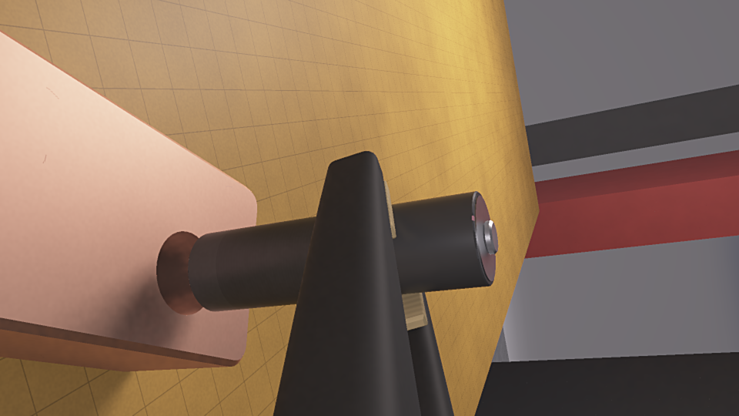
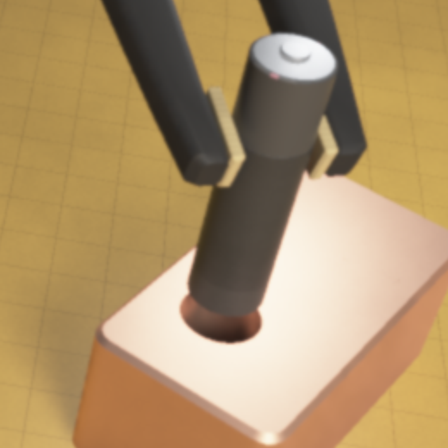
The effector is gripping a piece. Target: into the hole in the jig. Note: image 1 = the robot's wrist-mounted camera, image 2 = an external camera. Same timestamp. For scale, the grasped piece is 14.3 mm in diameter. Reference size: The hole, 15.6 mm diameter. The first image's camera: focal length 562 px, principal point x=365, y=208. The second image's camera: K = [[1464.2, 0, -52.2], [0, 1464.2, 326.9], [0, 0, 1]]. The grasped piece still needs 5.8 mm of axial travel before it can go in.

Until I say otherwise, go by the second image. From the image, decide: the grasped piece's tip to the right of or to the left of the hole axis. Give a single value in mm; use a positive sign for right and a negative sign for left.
-0.5
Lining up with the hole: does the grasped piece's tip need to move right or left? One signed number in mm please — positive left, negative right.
-0.5
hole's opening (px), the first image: x=186, y=272
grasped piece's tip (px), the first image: x=212, y=272
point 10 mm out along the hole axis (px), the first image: x=231, y=267
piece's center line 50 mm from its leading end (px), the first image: x=486, y=237
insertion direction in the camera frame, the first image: [-0.92, 0.14, 0.37]
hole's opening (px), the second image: x=220, y=315
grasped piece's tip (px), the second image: x=225, y=291
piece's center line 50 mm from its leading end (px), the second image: x=293, y=56
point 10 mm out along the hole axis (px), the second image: x=232, y=274
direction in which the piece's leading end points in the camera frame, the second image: [-0.09, 0.73, 0.68]
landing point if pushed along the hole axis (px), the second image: x=218, y=314
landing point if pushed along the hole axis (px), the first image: x=187, y=275
